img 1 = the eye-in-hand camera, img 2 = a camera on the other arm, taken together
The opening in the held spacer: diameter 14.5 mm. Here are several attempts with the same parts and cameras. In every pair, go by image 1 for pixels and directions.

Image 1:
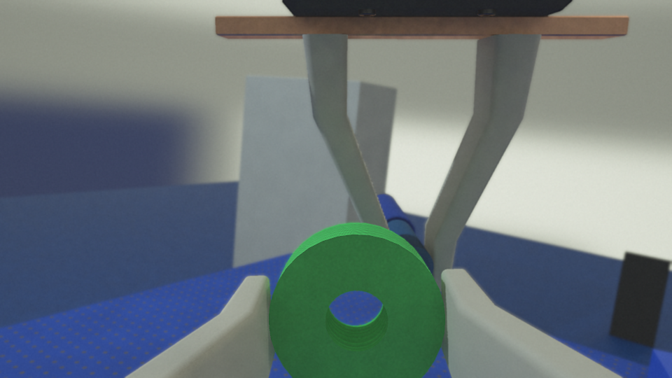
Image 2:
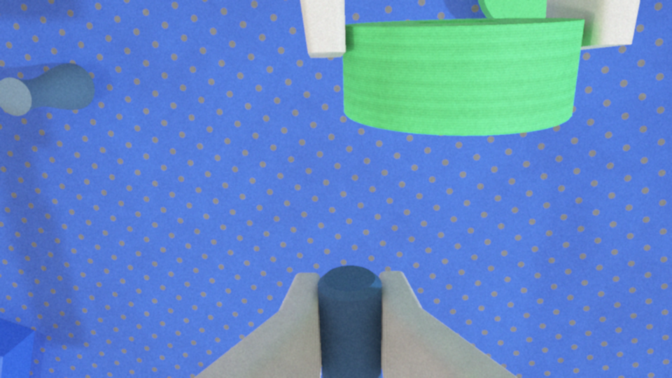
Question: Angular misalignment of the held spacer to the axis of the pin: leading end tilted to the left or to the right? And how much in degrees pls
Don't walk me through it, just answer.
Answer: 0°

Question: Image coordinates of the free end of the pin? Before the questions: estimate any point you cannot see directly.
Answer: (413, 267)

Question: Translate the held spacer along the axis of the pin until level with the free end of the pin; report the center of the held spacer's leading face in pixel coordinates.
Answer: (353, 263)

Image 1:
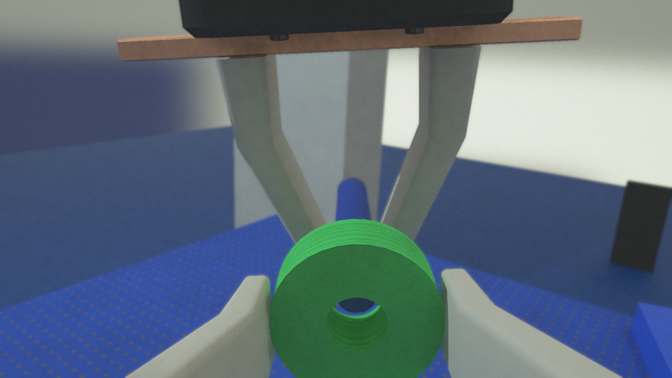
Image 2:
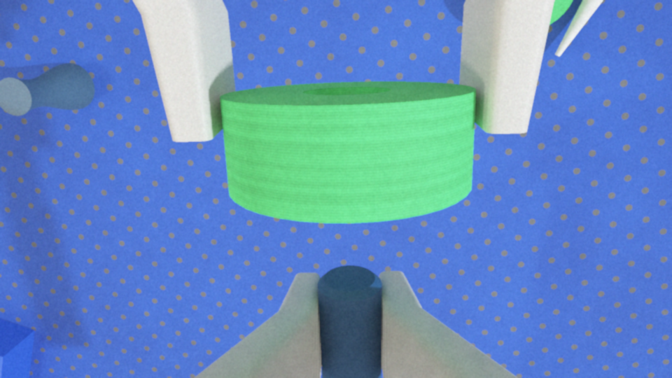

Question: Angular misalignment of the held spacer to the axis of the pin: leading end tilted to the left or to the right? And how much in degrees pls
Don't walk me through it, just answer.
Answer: 0°

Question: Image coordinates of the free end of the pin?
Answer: (356, 295)

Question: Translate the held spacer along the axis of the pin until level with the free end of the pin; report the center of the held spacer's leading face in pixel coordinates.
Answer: (353, 255)

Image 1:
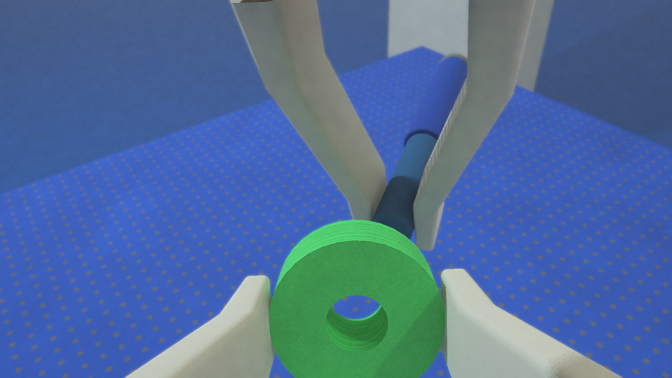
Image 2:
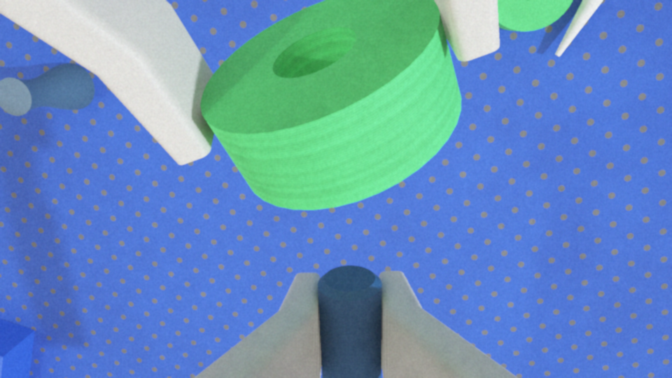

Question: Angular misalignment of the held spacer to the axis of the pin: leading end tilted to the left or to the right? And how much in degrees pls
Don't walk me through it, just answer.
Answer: 11° left

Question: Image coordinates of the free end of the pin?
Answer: (390, 231)

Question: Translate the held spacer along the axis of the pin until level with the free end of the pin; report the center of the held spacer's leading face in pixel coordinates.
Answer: (388, 215)

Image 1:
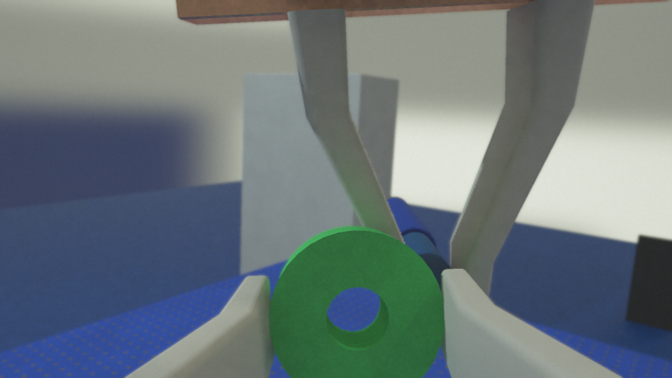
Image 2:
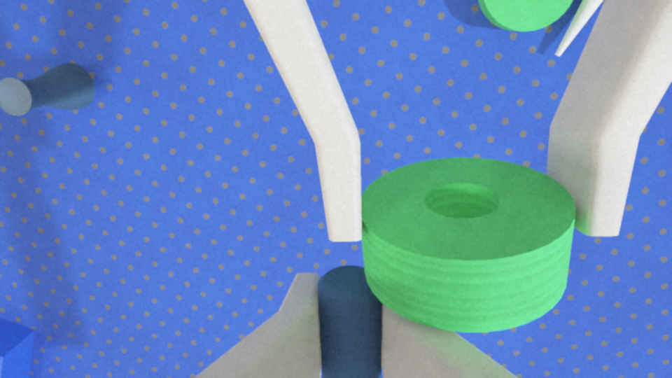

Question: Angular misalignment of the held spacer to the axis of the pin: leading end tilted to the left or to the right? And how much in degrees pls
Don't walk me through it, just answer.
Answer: 6° left

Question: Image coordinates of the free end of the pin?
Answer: (440, 299)

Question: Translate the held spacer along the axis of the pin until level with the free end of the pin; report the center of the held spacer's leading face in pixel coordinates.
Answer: (352, 299)
